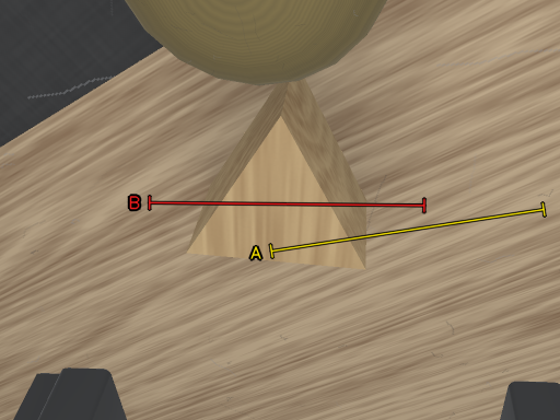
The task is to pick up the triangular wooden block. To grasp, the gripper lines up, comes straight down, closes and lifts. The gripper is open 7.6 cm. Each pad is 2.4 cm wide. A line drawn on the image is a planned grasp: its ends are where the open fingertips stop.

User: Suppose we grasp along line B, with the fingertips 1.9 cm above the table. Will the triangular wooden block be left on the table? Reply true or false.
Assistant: false
